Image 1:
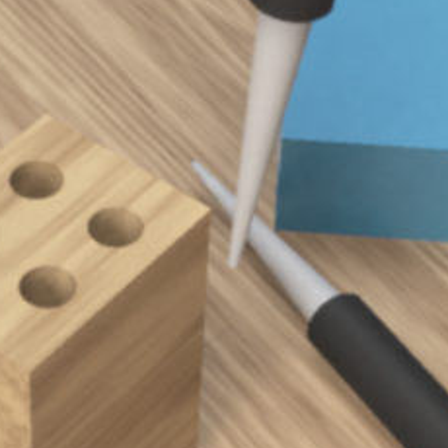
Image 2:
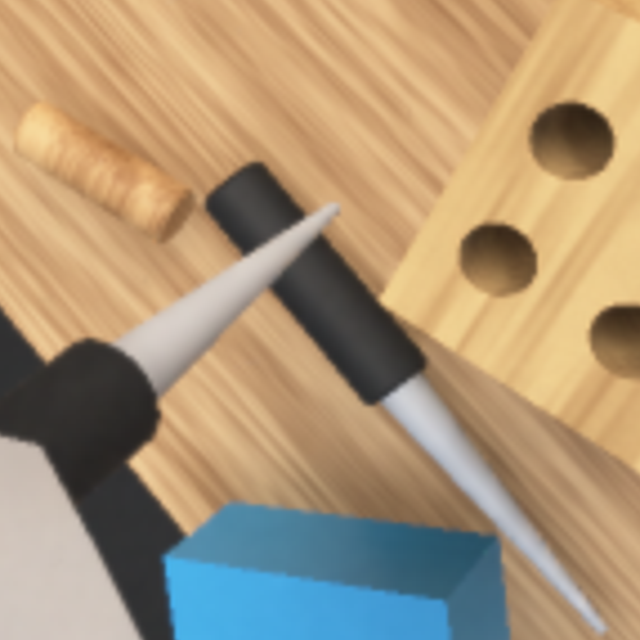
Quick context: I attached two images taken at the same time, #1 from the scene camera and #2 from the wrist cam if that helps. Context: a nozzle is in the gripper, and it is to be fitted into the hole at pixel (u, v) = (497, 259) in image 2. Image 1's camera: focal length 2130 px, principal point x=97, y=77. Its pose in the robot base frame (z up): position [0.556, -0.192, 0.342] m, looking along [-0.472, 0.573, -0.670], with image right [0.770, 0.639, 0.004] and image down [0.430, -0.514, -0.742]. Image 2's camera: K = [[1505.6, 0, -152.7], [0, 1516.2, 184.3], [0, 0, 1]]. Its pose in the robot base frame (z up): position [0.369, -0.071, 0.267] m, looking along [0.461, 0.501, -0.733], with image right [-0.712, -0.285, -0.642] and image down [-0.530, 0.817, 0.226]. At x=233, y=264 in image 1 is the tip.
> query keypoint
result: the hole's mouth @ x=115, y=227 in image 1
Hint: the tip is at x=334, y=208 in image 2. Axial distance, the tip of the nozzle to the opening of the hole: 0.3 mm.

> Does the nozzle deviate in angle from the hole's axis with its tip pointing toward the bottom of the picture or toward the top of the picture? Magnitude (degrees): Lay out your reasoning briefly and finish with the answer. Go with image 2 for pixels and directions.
Tip at x=334, y=208
50 mm back along its center line: x=126, y=379
If it were straight, that would be at x=154, y=313
The difference has a component of 76.3 px toward the bottom of the picture
At about 8.11 px/mm, that's 76.3 / 8.11 = 9.4 mm
Its back end leans asin(9.4 / 50) = 11° that way, so its tip points toward the top of the picture
So: Up, 11°
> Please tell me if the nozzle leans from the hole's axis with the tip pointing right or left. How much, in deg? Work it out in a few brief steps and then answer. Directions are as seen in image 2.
Tip at x=334, y=208
50 mm back along its center line: x=126, y=379
If it were straight, that would be at x=154, y=313
The difference has a component of 29.6 px left
At about 8.02 px/mm, that's 29.6 / 8.02 = 3.7 mm
Its back end leans asin(3.7 / 50) = 4° that way, so its tip points right
So: Right, 4°
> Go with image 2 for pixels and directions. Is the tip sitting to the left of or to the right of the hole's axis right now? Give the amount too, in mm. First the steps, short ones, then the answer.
Tip at x=334, y=208, hole at x=497, y=259
Gap along the axis ≈ 0.3 mm
Pushed straight in, it lands at x=335, y=207
Its miss has a component of 167.6 px left
Scale that way ≈ 7.64 px/mm
Offset = 167.6 / 7.64 = 21.9 mm
So: Left, 21.9 mm
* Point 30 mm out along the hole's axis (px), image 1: x=117, y=101
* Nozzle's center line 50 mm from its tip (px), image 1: x=285, y=17
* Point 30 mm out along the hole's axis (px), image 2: x=411, y=328
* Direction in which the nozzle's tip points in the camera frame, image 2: [0.69, -0.39, 0.62]
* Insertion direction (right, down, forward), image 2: [0.64, -0.23, 0.73]
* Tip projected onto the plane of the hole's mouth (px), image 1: x=233, y=265
